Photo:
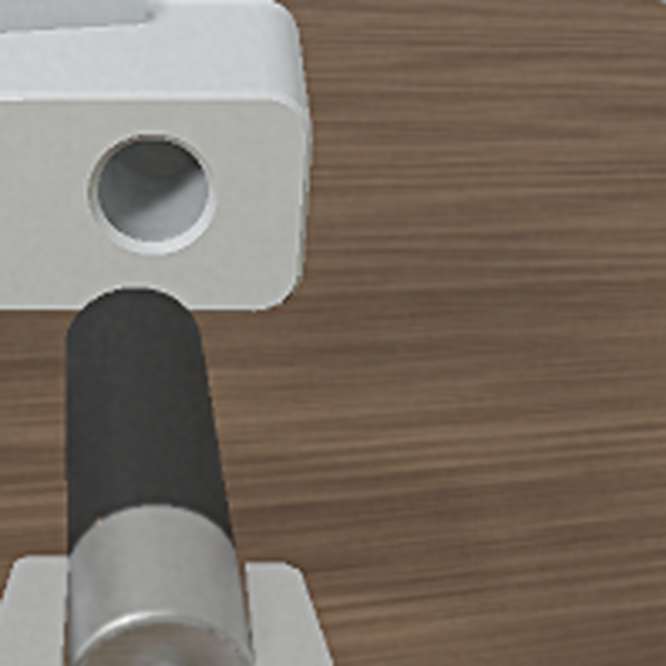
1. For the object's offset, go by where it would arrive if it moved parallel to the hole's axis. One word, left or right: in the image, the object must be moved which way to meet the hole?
right
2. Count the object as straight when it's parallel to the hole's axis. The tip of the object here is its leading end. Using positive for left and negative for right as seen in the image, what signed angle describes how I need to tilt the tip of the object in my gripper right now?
-4.9°
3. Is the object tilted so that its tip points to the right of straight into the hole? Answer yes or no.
no
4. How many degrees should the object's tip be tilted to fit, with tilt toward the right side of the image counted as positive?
4.9°
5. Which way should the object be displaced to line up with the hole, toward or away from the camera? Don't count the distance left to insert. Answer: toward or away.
away
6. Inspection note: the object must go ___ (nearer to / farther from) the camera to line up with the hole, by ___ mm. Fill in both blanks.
Farther from, 5.7 mm
